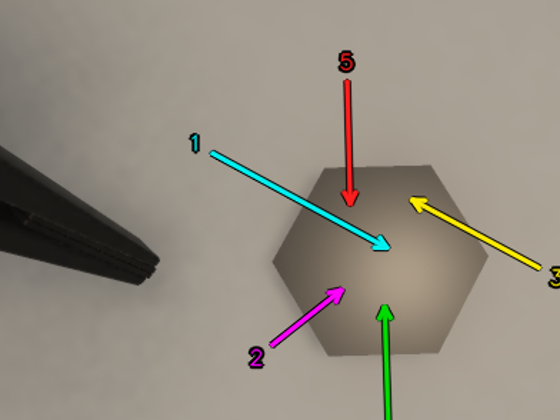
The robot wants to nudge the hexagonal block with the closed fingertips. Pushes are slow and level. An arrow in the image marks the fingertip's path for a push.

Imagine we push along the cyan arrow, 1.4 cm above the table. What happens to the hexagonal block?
It slides, and turns clockwise by about 15° (seen from above).
